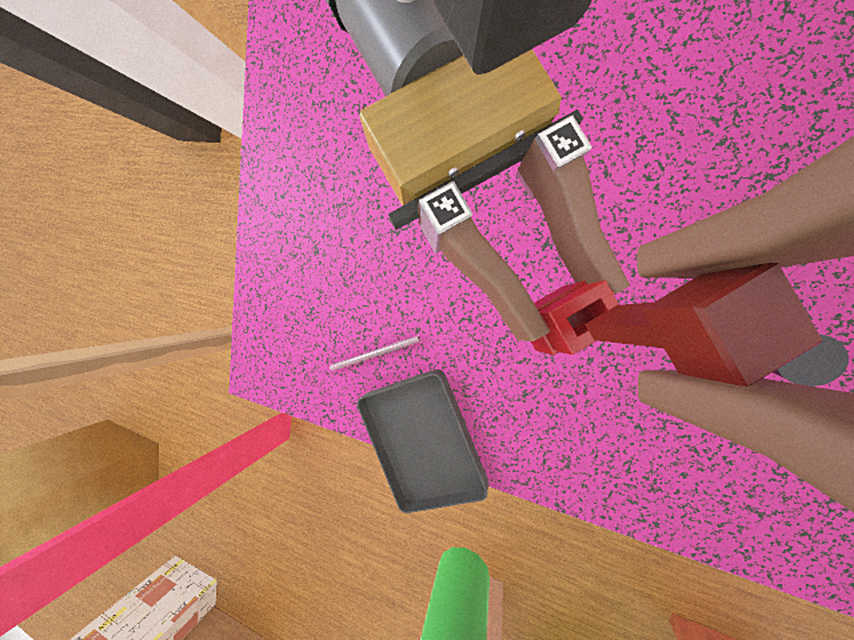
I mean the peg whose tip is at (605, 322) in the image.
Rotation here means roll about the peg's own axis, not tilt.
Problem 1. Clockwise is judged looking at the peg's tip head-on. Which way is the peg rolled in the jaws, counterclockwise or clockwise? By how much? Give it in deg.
Clockwise, 31°
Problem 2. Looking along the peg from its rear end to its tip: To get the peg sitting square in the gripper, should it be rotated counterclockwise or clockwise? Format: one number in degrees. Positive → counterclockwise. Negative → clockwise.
-31
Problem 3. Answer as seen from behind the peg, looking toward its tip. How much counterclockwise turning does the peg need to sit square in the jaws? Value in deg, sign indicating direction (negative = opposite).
-31
